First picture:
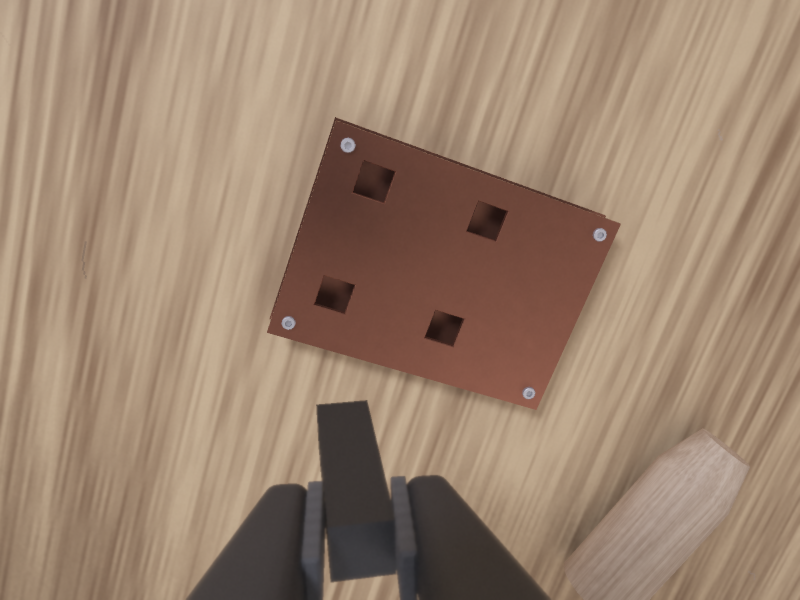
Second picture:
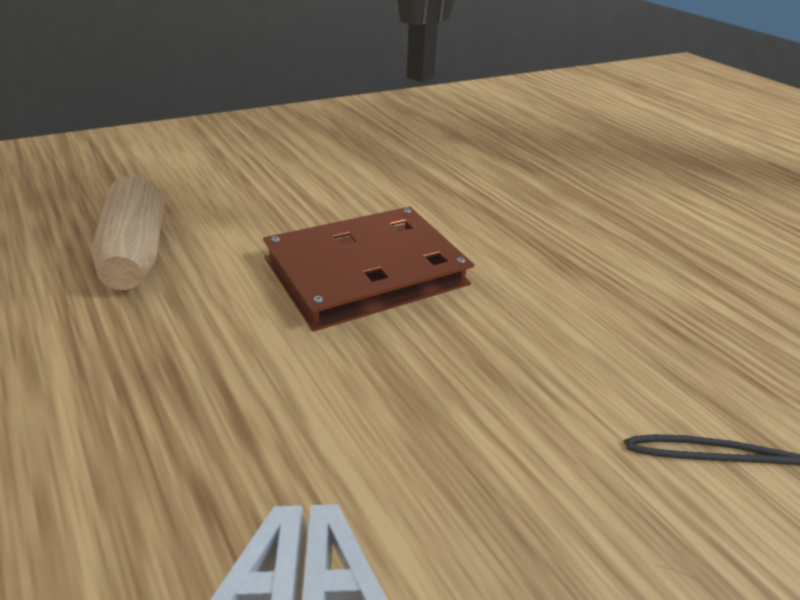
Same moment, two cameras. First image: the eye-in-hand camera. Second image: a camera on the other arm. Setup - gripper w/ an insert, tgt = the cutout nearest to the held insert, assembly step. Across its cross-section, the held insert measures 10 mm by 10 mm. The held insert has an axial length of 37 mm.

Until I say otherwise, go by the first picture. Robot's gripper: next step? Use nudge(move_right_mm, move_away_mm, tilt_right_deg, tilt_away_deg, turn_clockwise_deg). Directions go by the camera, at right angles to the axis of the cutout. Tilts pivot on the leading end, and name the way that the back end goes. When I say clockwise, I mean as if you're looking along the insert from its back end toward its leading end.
nudge(0.0, 2.2, -3, -1, 21)
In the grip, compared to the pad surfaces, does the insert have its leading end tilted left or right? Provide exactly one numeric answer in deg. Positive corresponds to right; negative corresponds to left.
-4
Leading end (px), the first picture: [342, 424]
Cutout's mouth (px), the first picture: [334, 295]
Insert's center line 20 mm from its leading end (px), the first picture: [352, 484]
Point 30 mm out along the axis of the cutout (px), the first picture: [336, 329]
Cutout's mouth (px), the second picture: [402, 225]
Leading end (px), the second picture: [420, 77]
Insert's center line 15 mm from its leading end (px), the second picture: [422, 46]
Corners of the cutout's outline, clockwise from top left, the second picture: [390, 223], [405, 219], [414, 227], [399, 231]
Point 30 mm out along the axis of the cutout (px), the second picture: [406, 179]
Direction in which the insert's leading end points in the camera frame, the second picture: [-0.03, 0.77, 0.64]
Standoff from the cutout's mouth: 87.0 mm
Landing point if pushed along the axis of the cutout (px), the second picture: [405, 226]
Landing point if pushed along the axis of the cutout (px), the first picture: [334, 288]
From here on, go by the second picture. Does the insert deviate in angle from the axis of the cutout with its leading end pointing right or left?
Right
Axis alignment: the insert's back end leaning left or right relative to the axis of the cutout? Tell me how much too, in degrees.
3° left
